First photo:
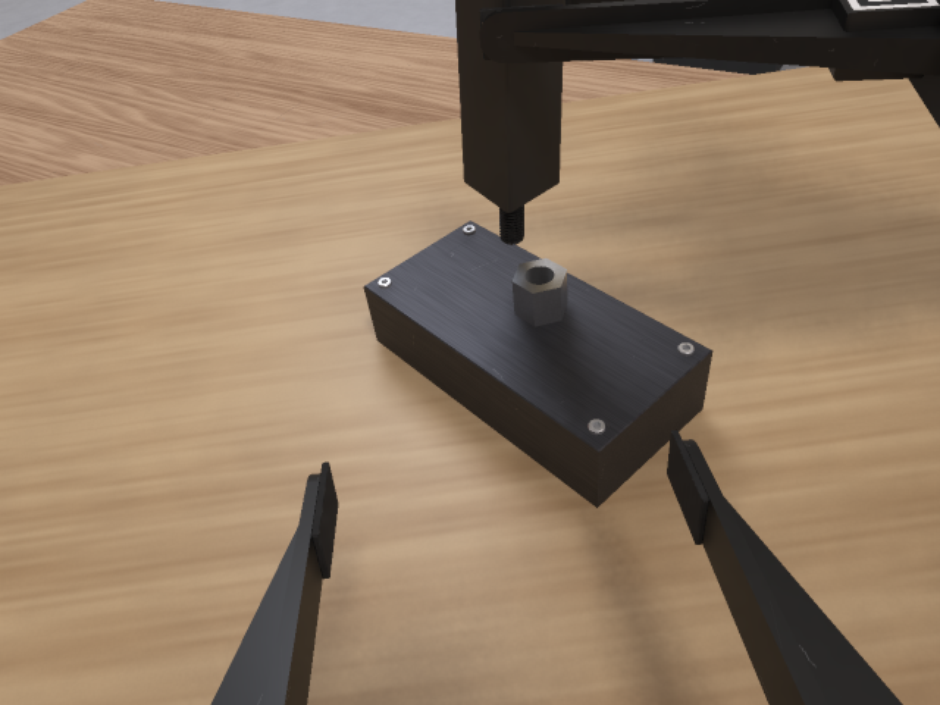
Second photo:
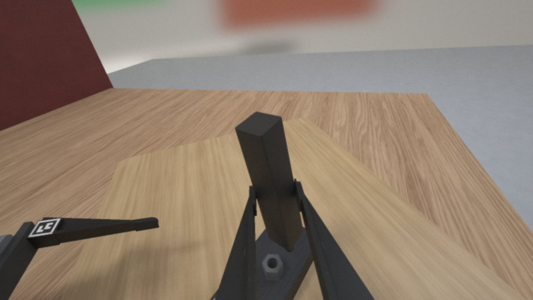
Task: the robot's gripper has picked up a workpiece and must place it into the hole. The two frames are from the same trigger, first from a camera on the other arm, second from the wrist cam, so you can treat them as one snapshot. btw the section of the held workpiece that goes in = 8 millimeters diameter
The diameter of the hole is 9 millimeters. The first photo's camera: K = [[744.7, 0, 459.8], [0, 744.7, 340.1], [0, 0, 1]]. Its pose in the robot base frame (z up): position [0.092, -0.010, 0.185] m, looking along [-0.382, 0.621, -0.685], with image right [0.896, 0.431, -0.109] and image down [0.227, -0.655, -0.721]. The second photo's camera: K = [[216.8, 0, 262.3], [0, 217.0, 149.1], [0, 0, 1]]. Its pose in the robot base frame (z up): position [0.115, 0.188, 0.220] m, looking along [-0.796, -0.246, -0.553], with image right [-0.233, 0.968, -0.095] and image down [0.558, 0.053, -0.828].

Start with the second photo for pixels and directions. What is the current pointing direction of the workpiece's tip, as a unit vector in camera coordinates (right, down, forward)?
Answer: [0.20, 0.77, 0.60]

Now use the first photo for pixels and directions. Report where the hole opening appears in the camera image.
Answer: [539, 275]

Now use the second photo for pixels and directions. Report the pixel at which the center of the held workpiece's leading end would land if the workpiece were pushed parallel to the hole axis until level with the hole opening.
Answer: [289, 249]

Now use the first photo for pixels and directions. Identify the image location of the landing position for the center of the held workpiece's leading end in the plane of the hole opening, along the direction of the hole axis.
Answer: [512, 243]

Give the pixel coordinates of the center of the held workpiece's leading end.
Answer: [512, 237]

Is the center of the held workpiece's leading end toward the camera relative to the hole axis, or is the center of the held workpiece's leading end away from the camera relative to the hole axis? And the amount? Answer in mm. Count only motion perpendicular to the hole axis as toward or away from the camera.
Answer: 17 mm away

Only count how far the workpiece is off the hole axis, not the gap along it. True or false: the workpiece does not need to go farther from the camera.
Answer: True

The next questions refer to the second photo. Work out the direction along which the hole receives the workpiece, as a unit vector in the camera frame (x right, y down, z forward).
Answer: [0.09, 0.83, 0.55]

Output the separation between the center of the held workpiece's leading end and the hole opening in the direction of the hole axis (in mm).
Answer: 3

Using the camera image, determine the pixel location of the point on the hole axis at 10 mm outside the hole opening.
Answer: [271, 256]

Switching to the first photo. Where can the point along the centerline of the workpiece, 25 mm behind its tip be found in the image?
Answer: [511, 174]

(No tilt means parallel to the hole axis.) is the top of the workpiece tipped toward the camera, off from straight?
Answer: yes

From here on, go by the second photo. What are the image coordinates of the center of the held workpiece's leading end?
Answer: [289, 247]

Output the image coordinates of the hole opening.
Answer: [272, 263]

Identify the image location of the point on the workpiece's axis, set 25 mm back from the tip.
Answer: [285, 232]

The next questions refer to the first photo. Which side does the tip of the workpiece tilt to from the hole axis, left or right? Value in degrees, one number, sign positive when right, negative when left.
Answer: -3

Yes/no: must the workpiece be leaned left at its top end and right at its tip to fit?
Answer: yes

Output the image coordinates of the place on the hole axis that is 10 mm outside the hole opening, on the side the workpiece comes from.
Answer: [538, 249]

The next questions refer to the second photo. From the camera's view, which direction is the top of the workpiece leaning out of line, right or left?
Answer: Left

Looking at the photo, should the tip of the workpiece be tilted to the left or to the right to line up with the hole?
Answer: To the left.

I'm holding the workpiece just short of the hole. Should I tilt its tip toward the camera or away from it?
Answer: Toward the camera.

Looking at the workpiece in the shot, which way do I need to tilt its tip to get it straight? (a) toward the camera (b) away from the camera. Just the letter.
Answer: a
